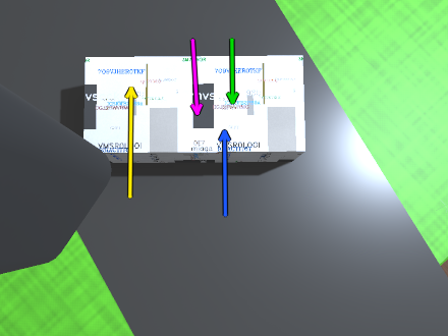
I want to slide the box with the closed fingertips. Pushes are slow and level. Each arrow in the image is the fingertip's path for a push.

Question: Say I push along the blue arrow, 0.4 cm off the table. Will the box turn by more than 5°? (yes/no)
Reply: yes
